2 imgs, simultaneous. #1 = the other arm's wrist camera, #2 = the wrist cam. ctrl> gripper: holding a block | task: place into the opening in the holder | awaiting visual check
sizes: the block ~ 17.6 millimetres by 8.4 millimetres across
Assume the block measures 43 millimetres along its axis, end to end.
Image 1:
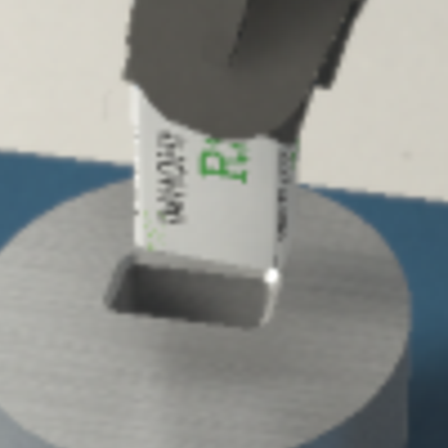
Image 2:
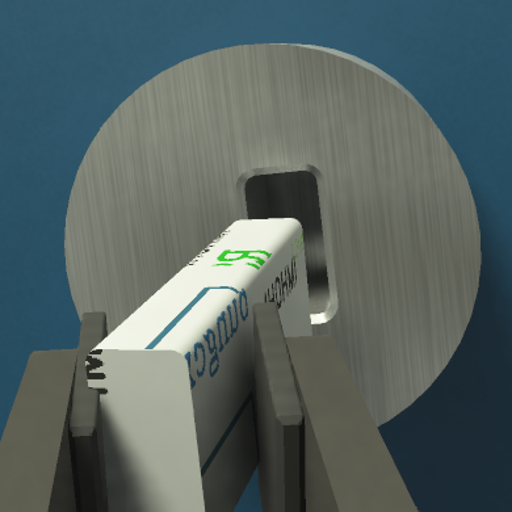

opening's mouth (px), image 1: (192, 289)
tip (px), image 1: (216, 233)
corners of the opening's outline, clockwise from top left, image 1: (128, 256), (275, 274), (259, 324), (108, 305)
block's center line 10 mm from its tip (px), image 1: (217, 173)
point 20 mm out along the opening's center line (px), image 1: (188, 156)
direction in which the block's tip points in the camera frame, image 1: [-0.07, 0.79, 0.61]
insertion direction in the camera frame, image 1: [-0.04, 0.87, 0.49]
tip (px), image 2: (272, 292)
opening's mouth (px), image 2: (286, 246)
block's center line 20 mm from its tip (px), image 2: (226, 353)
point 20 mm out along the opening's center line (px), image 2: (270, 282)
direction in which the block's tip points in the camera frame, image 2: [0.34, -0.21, 0.92]
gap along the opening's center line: 10.1 mm
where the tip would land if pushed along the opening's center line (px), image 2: (280, 274)
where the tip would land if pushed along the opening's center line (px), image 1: (218, 299)

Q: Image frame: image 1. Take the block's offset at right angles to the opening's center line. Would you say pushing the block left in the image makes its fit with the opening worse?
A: No

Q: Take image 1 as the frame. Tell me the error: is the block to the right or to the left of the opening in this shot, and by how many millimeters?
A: To the right, 3.0 millimeters

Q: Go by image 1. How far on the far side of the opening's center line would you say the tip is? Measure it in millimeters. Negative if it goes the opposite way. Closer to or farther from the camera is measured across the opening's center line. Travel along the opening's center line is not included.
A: -2.0

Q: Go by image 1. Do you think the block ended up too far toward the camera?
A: Yes

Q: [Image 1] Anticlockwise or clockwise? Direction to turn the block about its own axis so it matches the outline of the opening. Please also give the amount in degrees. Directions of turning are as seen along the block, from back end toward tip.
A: anticlockwise, 2°

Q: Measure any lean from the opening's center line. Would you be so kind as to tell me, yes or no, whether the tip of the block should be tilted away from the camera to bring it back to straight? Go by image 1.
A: No

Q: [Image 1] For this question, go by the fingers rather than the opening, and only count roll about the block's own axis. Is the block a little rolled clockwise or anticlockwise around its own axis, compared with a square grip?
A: anticlockwise

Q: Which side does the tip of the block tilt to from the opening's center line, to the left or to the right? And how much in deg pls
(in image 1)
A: left, 1°

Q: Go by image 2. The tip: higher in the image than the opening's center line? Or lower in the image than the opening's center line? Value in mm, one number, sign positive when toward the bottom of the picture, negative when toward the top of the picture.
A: 3.6
